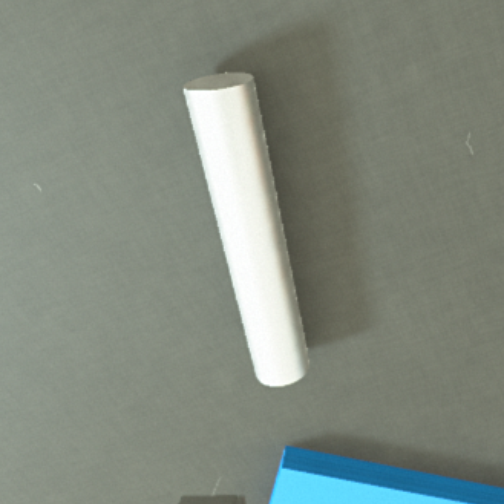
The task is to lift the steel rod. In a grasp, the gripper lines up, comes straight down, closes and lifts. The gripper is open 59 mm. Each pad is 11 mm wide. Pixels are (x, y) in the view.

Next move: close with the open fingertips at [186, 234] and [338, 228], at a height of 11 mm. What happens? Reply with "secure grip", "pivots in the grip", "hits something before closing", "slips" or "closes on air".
secure grip
